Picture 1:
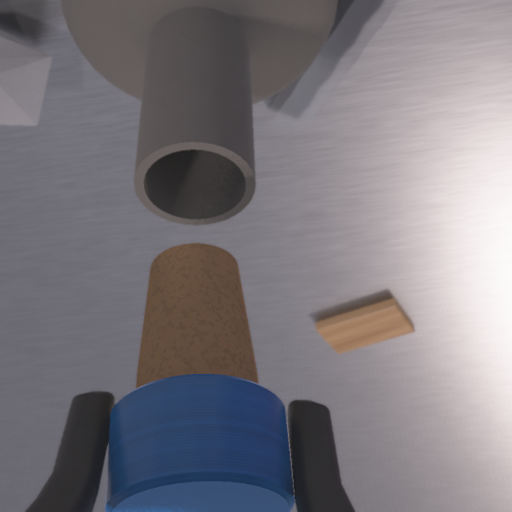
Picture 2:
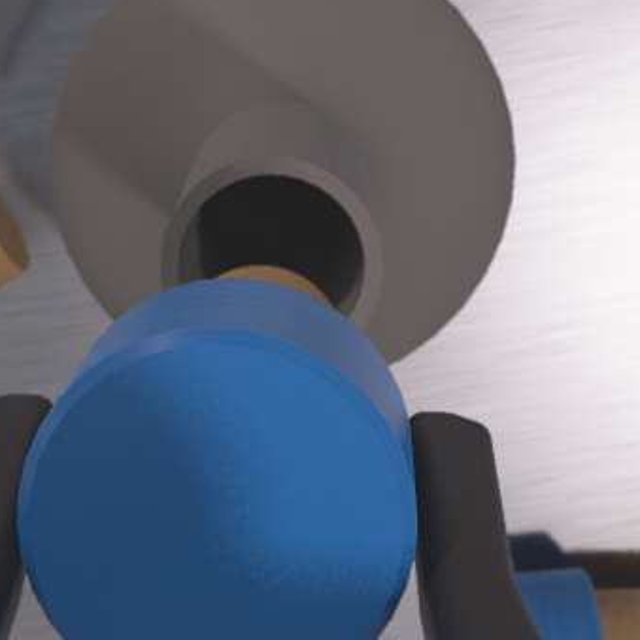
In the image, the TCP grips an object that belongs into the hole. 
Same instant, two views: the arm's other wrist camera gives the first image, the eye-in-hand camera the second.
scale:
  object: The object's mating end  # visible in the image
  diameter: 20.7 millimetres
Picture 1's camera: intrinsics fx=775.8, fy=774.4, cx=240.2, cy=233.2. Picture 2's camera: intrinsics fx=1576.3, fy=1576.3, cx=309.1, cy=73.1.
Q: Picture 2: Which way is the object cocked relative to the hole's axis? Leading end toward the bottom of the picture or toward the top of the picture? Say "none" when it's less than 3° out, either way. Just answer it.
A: none
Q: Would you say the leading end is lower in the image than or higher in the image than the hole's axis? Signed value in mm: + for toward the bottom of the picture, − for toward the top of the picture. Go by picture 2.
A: +2
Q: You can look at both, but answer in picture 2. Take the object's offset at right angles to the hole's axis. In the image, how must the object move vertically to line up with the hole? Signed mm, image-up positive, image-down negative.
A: +2 mm
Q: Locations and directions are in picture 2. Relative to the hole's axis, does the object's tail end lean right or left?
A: Left
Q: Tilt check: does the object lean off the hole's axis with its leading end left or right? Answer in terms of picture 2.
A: Right
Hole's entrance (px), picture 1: (195,186)
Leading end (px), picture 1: (194,270)
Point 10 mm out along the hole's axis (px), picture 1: (194,221)
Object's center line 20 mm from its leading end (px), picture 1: (197,362)
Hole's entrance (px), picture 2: (271,266)
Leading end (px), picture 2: (261,347)
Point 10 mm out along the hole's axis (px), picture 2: (269,288)
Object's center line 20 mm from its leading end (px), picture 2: (244,410)
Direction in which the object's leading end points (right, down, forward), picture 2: [0.04, -0.11, 0.99]
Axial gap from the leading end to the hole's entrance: 24 mm
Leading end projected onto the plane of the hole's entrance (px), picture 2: (267,286)
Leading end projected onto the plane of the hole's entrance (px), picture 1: (196,178)
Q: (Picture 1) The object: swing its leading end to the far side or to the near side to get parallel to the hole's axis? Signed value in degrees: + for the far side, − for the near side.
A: +1
